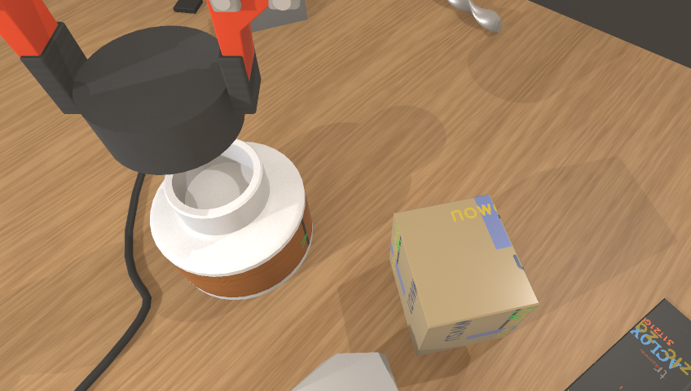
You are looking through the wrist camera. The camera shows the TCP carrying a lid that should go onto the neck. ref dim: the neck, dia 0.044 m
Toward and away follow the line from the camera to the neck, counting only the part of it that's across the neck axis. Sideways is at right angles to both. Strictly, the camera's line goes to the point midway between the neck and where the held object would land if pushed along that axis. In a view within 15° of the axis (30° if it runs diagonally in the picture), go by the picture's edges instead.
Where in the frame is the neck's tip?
(212, 174)

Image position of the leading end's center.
(176, 119)

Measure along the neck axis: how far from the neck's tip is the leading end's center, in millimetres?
37 mm

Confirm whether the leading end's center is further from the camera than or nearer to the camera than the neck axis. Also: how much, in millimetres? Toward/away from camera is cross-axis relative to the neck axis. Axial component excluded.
0 mm

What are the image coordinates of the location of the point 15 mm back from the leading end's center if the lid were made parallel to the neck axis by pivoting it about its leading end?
(159, 89)

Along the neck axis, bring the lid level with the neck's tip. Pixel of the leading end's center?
(208, 176)

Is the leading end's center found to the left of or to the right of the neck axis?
Left

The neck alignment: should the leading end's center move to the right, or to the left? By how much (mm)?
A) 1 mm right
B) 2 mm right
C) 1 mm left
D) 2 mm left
B

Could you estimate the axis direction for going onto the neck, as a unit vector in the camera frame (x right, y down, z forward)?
[0.05, 0.53, 0.84]

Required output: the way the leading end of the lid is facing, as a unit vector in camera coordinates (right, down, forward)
[0.00, 0.54, 0.84]

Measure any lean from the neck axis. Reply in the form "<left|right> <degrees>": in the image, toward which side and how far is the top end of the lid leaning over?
right 2

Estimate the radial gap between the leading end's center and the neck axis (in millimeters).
2
